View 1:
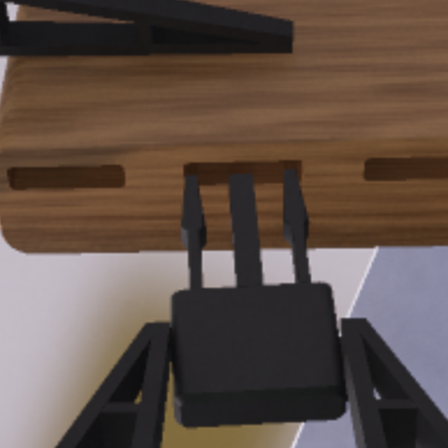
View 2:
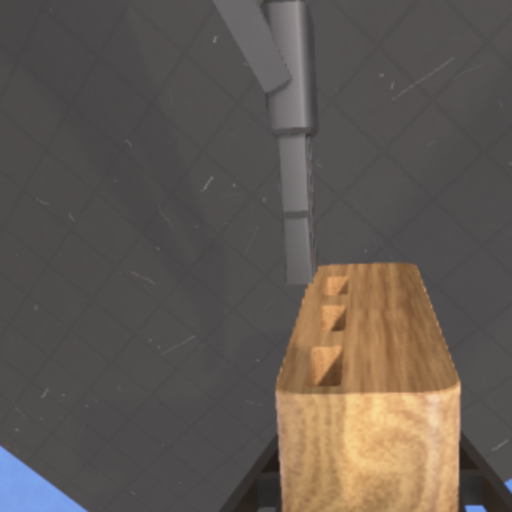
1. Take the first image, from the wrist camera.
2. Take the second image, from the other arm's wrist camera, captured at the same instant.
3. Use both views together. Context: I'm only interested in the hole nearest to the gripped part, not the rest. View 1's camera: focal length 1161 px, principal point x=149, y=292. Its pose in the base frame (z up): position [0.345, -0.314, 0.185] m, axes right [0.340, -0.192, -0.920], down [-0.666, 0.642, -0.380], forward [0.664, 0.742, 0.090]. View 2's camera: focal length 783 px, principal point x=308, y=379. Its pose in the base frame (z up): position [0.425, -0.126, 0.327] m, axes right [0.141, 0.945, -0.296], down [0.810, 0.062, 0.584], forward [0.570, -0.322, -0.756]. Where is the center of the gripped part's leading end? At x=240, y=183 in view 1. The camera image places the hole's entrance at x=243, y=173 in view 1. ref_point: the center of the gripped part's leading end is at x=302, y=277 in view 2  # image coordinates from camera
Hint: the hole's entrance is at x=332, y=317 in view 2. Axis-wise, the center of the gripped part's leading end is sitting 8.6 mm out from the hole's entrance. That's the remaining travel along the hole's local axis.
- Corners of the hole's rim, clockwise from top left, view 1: x=182, y=163, x=304, y=160, x=303, y=182, x=184, y=185
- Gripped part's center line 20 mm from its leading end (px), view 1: x=248, y=266
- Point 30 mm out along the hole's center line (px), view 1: x=245, y=296
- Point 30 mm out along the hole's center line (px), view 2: x=327, y=165
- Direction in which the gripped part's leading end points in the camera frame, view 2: [0.05, 0.96, 0.26]
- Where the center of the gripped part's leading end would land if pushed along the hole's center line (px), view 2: x=304, y=318
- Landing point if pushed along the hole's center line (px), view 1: x=240, y=150
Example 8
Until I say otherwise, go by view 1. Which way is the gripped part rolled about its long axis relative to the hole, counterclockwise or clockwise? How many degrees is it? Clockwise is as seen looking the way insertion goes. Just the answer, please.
0°
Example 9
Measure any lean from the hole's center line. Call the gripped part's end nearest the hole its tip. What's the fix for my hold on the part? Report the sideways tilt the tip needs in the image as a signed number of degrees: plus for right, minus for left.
3°
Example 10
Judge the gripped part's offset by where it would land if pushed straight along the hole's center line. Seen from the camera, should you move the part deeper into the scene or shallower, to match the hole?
Deeper
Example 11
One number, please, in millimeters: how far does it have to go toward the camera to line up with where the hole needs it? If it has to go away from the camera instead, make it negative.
-5.6 mm
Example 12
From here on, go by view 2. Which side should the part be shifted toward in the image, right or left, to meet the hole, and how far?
Right, 5.7 mm
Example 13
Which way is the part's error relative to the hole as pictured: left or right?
Left
